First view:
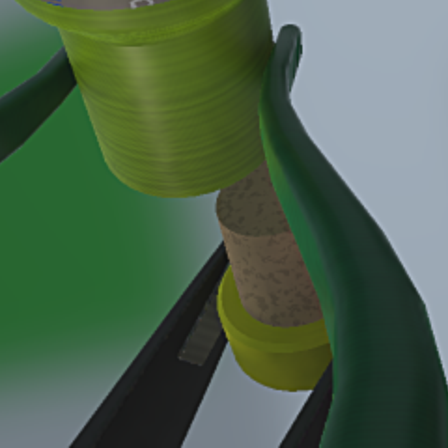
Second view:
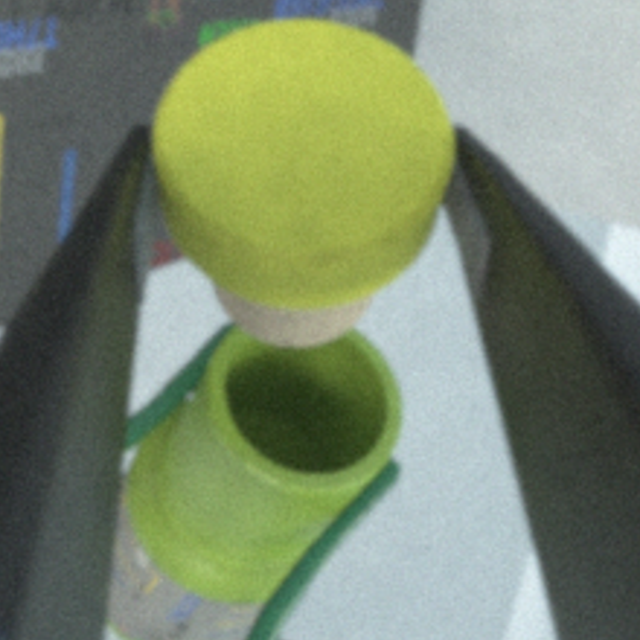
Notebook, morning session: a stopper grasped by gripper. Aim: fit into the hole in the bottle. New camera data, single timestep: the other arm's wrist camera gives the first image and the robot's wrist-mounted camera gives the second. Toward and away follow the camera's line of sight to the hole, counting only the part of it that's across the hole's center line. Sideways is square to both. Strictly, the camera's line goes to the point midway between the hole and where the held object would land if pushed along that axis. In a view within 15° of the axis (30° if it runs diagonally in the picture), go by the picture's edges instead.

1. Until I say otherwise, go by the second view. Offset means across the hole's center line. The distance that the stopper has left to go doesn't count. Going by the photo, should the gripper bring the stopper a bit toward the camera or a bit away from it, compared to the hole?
A bit toward the camera, 3.3 mm.
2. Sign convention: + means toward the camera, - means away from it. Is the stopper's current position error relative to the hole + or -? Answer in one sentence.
The error is -.
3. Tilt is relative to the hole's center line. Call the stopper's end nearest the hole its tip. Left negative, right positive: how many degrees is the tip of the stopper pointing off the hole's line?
11°
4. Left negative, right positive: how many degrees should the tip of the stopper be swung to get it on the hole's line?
-11°
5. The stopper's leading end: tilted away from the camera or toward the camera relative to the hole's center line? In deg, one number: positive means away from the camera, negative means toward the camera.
10
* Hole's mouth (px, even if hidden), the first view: (194, 124)
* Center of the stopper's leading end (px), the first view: (276, 191)
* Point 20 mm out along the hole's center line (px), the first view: (214, 202)
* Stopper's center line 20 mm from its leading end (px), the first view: (303, 276)
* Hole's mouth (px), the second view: (307, 395)
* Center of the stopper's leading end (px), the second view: (294, 271)
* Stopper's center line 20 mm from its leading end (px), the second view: (300, 185)
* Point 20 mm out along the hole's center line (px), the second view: (354, 327)
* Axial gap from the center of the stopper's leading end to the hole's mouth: 18.8 mm
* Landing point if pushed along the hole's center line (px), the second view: (256, 340)
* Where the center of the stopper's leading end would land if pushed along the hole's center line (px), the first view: (262, 117)
